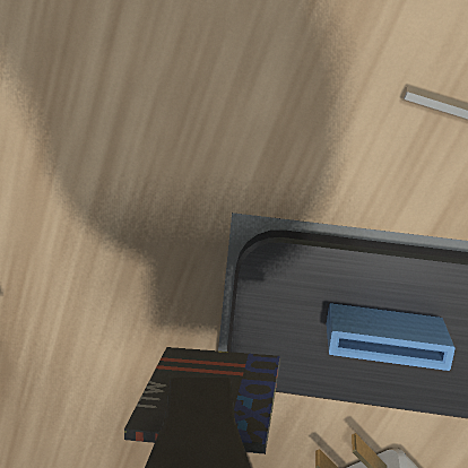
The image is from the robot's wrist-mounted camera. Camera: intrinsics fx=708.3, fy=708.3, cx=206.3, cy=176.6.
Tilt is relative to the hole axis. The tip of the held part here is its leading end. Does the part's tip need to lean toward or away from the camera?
It needs to lean toward the camera.
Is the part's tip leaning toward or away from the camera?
It's leaning away from the camera.
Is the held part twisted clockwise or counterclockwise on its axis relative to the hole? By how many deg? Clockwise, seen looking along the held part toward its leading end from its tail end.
6 deg counterclockwise
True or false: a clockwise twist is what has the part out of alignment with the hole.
False
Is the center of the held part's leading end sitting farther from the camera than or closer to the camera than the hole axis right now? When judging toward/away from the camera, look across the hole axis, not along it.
Closer
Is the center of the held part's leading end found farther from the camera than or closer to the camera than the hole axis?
Closer
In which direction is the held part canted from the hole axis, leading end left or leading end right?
Right
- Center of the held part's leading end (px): (222, 355)
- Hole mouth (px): (391, 350)
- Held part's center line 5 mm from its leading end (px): (218, 366)
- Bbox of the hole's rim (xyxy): [338, 339, 444, 362]
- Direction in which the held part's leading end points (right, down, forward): [0.17, -0.21, 0.96]
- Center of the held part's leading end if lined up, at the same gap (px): (403, 401)
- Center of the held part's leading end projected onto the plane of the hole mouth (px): (230, 310)
